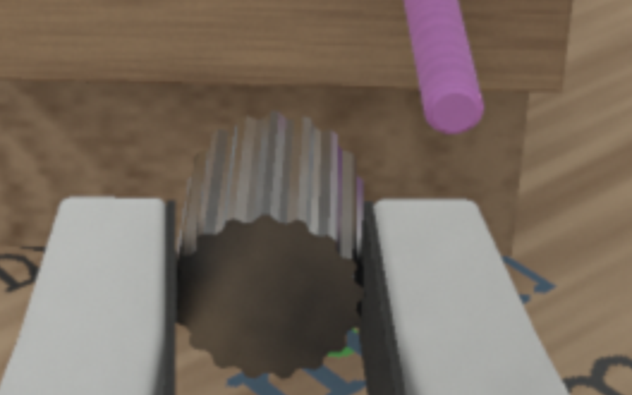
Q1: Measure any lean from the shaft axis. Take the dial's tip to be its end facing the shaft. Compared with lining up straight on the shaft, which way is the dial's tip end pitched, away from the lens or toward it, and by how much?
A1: Away from the lens, 3°
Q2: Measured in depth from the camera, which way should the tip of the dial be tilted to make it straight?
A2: Toward the camera
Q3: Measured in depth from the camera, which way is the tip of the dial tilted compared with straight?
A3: Away from the camera
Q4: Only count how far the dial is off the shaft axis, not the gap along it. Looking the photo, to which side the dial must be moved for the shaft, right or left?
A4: Right
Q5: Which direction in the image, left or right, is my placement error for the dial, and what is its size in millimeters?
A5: Left, 17 mm
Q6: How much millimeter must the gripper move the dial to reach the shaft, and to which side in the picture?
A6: 17 mm to the right
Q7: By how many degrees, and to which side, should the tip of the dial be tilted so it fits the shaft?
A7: 3° to the left
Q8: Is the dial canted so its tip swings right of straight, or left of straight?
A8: Right
